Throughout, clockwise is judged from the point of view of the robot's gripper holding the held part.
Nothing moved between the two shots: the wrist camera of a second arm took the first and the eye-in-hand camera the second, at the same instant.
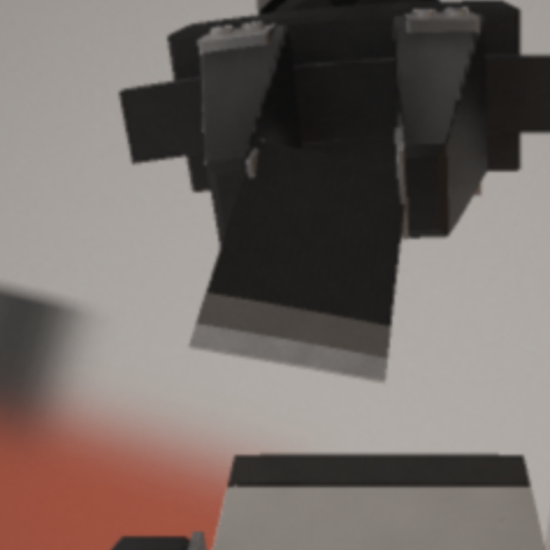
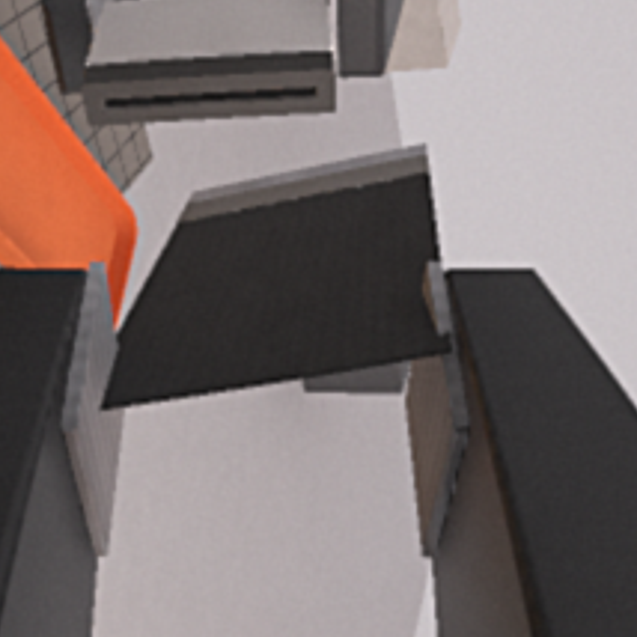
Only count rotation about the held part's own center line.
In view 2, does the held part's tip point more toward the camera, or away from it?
away
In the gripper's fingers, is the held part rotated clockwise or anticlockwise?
anticlockwise
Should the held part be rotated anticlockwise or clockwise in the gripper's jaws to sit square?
clockwise
